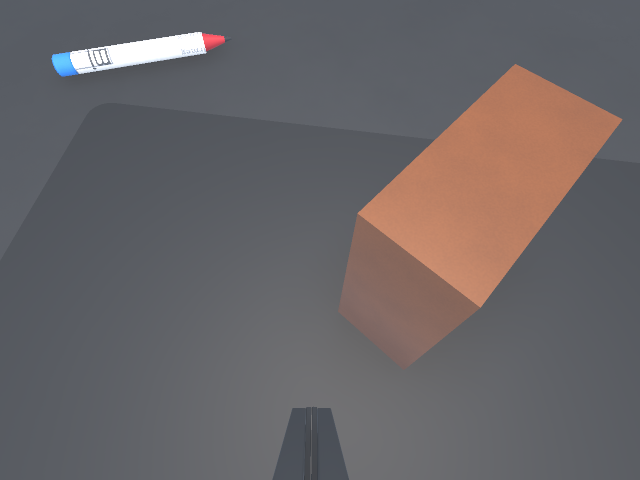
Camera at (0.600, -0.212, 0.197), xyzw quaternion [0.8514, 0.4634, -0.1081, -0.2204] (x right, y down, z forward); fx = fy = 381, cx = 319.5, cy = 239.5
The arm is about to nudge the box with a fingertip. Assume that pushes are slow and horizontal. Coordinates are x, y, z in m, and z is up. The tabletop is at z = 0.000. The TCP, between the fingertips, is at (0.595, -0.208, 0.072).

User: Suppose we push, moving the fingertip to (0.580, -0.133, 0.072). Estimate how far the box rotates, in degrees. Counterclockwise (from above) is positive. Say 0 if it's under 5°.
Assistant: 9

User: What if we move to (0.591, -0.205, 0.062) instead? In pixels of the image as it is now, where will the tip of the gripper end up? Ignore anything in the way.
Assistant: (313, 409)

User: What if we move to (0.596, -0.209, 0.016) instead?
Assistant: (310, 433)

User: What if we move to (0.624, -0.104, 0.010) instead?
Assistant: (524, 356)

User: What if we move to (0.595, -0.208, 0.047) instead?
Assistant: (311, 427)

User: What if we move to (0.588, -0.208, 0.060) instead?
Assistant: (299, 405)

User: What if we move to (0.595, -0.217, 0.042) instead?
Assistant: (290, 443)

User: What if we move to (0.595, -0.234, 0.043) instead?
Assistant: (248, 473)
